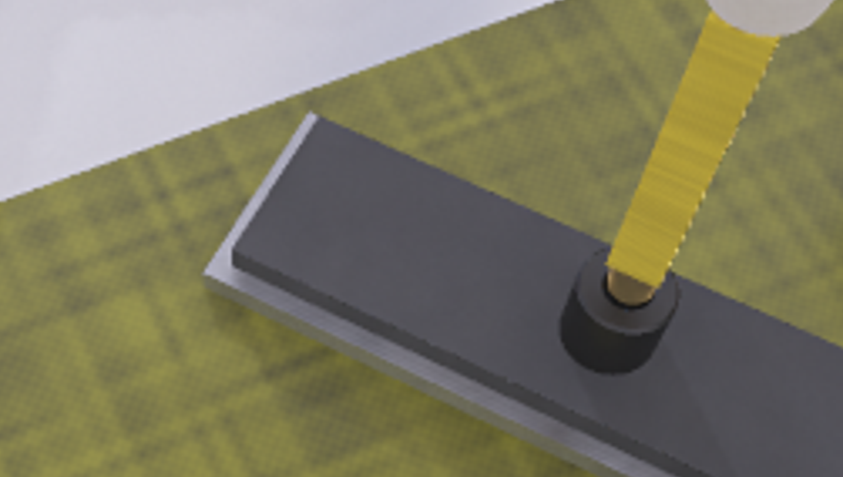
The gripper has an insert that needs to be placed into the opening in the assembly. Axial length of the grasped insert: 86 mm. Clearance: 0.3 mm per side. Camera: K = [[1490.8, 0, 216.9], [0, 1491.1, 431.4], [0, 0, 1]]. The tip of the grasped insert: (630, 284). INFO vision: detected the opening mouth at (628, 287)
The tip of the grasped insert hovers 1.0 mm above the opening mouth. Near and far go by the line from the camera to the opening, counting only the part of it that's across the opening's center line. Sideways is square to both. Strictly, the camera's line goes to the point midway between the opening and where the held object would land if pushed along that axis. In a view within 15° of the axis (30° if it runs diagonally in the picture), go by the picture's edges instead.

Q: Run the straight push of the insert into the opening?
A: Yes. It's lined up and straight, so slide it straight in.
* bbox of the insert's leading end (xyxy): [606, 263, 654, 304]
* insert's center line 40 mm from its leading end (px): (743, 33)
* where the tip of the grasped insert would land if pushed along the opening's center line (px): (628, 288)
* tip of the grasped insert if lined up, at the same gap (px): (630, 282)
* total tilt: 0.6°
